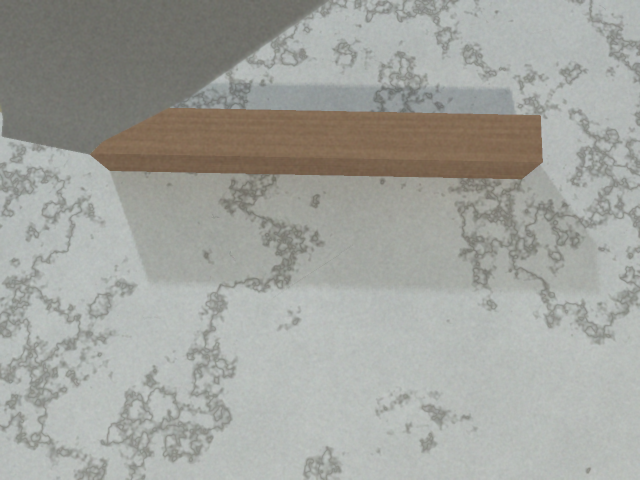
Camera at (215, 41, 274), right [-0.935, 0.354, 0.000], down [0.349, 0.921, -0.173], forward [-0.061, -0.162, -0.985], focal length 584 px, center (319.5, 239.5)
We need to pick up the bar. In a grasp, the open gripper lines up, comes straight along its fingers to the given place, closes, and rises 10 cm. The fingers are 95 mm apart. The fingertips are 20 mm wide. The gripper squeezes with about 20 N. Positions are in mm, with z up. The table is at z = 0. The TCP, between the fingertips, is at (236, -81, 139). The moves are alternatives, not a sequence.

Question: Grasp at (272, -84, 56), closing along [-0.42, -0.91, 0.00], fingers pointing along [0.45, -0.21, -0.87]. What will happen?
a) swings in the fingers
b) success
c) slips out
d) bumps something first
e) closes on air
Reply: e

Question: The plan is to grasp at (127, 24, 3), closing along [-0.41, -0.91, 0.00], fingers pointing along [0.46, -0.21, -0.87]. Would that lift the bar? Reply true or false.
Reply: false

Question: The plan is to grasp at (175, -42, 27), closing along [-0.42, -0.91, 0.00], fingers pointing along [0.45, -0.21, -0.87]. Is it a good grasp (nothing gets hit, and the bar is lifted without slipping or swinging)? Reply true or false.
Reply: true

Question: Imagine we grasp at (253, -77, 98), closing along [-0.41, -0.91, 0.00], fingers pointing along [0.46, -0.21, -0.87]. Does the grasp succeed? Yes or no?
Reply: No

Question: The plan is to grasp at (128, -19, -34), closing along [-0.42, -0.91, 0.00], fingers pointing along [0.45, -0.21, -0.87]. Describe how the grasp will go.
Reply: A finger hits the table on the way in.
